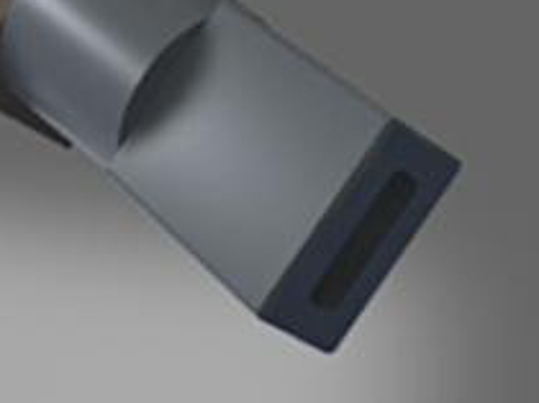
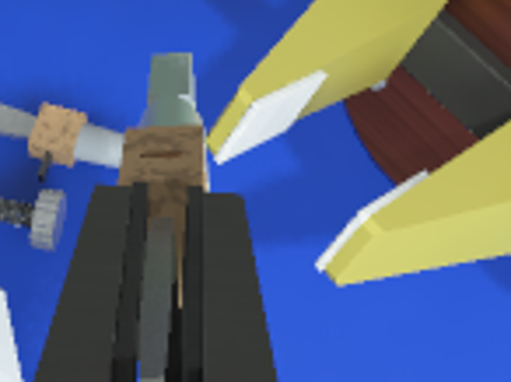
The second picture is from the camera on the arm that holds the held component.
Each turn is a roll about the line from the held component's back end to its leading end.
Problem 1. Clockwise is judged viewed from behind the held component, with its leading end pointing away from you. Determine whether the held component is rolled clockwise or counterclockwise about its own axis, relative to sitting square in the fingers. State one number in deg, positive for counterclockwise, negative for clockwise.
7
